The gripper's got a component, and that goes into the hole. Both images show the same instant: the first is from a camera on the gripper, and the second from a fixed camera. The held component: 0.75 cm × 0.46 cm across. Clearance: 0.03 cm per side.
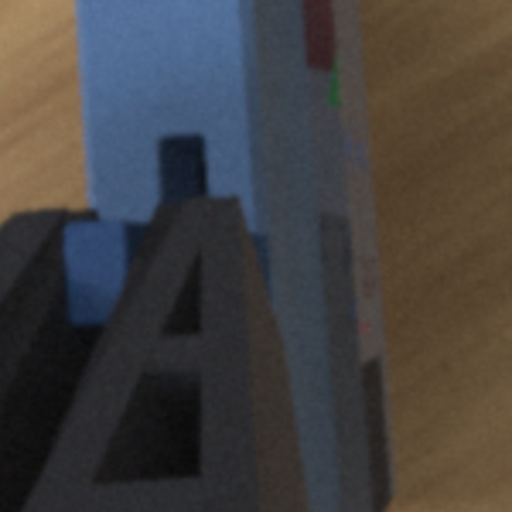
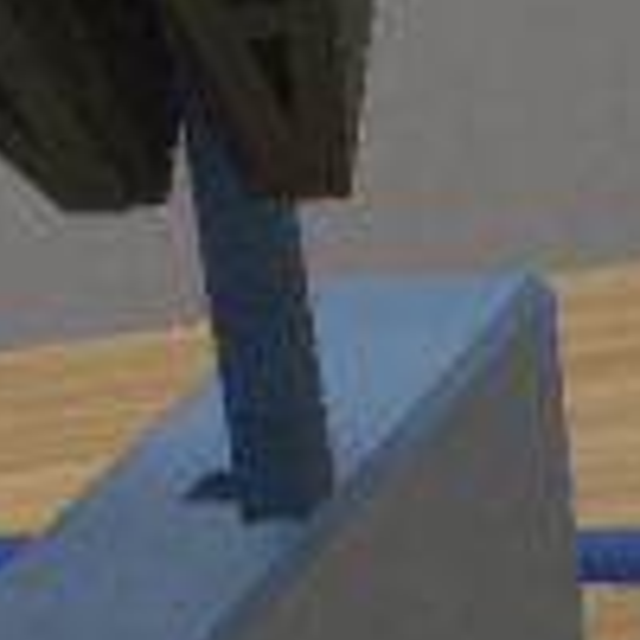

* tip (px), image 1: (248, 269)
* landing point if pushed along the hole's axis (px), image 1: (252, 269)
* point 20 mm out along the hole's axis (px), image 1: (115, 151)
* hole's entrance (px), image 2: (232, 484)
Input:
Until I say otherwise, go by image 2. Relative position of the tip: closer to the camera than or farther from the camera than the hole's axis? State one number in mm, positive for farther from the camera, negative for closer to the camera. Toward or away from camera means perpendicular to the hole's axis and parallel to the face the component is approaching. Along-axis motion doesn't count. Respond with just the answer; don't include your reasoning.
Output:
-12.9
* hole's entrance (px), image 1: (183, 171)
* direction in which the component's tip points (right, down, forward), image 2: [0.10, 0.93, 0.36]
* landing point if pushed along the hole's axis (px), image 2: (291, 530)
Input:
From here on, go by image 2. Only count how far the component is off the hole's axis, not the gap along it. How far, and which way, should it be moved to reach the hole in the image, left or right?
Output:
3.4 mm left
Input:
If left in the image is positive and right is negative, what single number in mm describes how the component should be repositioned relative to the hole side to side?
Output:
+3.4 mm
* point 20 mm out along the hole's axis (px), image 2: (199, 178)
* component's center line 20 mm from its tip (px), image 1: (183, 270)
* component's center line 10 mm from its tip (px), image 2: (266, 350)
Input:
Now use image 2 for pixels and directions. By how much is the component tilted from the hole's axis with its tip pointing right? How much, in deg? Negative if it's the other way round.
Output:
2
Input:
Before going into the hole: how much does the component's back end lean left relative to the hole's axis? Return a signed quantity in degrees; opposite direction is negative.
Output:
2
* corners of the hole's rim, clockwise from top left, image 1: (157, 136), (204, 132), (209, 206), (162, 210)
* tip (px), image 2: (289, 506)
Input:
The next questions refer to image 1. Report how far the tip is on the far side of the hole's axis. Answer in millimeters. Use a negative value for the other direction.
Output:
-9.3
